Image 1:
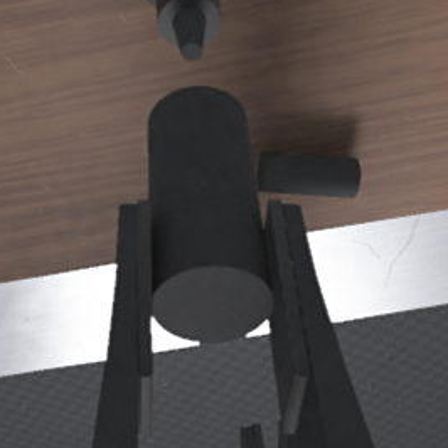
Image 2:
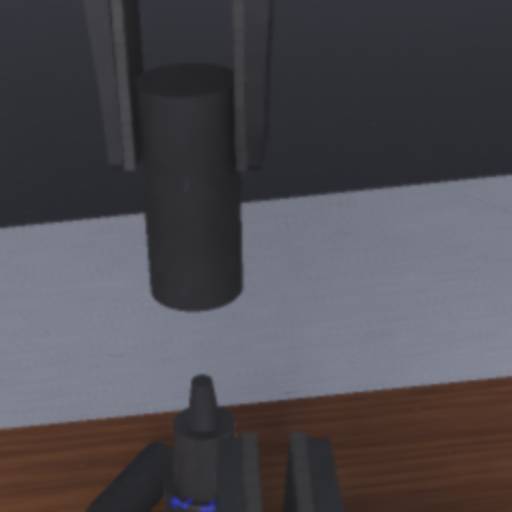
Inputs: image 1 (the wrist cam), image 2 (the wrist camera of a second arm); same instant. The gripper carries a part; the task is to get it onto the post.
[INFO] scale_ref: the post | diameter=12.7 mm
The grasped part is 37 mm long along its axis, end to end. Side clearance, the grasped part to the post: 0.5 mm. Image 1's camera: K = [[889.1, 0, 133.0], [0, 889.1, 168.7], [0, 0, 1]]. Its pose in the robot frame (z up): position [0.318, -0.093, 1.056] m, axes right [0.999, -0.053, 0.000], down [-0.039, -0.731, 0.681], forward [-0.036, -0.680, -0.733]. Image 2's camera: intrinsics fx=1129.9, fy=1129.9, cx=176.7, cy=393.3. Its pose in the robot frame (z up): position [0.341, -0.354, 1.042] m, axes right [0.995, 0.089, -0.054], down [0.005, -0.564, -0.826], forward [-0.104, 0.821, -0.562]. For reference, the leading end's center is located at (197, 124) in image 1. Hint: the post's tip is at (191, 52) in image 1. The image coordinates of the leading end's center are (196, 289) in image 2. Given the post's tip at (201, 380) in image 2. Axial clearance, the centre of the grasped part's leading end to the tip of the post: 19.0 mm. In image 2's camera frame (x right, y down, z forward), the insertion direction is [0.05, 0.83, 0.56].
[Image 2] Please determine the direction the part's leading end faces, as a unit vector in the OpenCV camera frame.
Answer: [0.05, 0.83, 0.56]
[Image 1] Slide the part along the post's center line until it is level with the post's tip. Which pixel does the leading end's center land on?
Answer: (191, 54)
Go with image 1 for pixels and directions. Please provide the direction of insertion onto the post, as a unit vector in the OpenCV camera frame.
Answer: [0.00, -0.68, 0.73]
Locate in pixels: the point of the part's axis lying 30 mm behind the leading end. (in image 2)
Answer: (188, 121)
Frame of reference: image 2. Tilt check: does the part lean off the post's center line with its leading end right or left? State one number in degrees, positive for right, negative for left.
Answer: 0
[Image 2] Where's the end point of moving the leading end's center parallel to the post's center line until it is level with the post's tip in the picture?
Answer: (201, 381)
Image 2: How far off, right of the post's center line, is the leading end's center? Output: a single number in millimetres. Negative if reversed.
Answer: -0.1
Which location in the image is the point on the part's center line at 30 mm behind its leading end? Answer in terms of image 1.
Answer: (208, 267)
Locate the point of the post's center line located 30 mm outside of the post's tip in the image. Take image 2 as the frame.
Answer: (194, 230)
